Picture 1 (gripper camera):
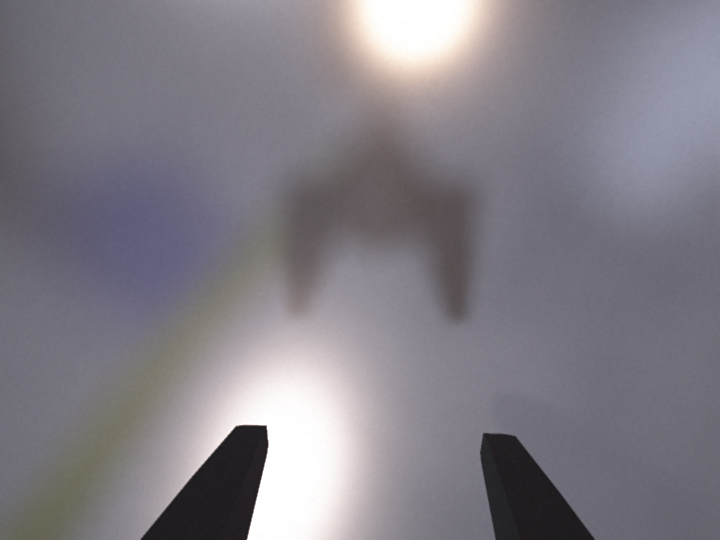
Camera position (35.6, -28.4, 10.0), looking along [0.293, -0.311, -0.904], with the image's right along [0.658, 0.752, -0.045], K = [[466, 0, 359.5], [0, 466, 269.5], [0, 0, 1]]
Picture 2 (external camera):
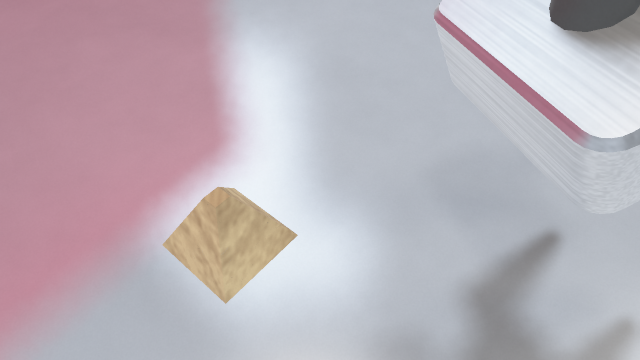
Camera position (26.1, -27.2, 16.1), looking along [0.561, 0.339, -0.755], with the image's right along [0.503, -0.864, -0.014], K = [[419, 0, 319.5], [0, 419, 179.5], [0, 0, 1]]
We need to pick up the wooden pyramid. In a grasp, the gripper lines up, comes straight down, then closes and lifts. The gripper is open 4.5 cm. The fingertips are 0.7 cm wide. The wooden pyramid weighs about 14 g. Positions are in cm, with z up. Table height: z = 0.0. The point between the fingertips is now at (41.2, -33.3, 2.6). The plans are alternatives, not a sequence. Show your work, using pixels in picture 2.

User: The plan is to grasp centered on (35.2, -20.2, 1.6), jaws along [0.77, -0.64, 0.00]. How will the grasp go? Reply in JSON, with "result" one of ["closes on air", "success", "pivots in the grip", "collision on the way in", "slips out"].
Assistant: Open fingertips: (241, 217) and (338, 188)
Their height above the table: 1.6 cm
Way in: a finger hits the wooden pyramid at (230, 196).
Answer: {"result": "collision on the way in"}

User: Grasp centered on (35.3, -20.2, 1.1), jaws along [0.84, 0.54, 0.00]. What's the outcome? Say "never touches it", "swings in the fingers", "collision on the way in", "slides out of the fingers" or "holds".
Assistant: Open fingertips: (292, 169) and (292, 249)
Their height above the table: 1.1 cm
Way in: clear.
Between the pads: nothing. They close 0.4 cm to the side of it.
Answer: never touches it
